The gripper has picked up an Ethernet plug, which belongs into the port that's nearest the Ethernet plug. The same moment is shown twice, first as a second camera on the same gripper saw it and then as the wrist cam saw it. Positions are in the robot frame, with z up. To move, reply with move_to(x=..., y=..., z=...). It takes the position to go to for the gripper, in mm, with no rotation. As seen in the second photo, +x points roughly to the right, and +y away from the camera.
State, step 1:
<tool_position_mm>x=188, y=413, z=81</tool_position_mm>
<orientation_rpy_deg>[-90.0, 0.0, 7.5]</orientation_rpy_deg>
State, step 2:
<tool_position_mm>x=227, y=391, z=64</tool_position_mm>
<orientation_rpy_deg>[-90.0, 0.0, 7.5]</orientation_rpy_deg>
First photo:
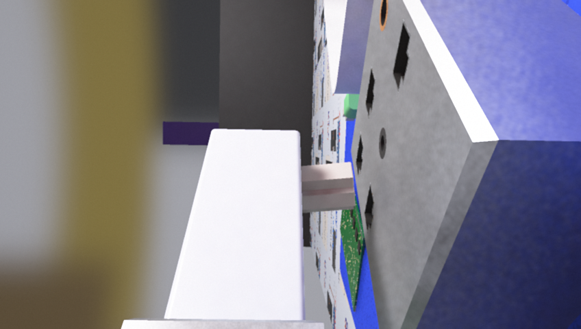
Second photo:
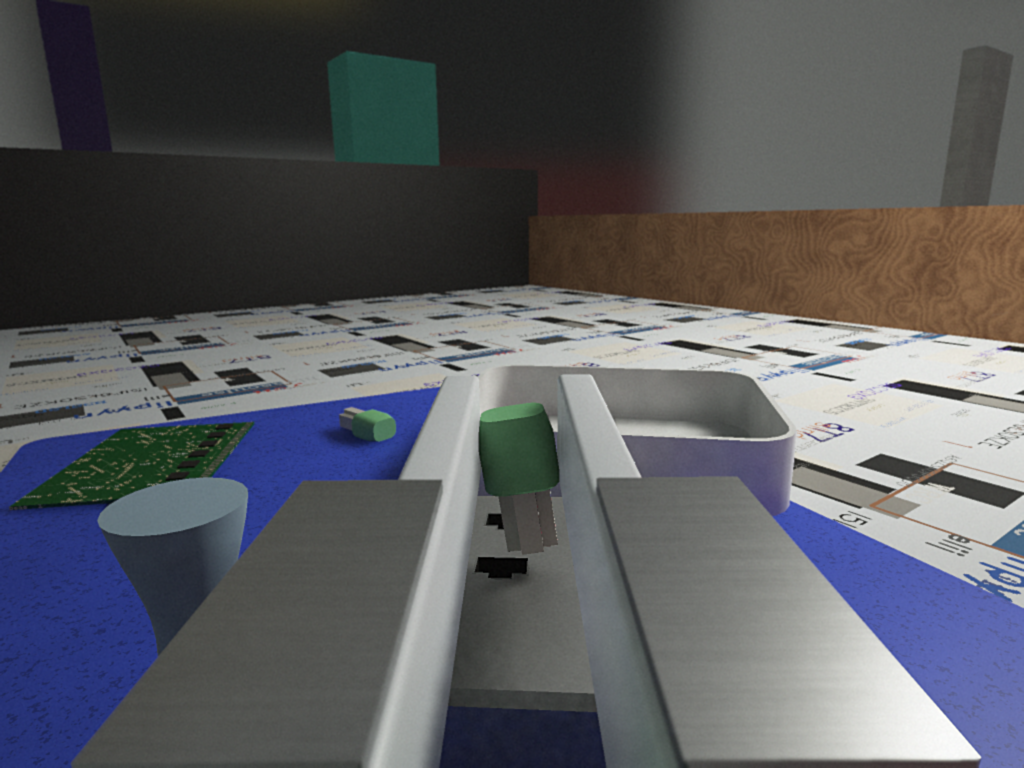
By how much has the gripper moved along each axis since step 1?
x=39, y=-22, z=-17
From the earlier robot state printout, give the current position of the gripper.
x=227, y=391, z=64
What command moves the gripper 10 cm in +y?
move_to(x=227, y=491, z=64)
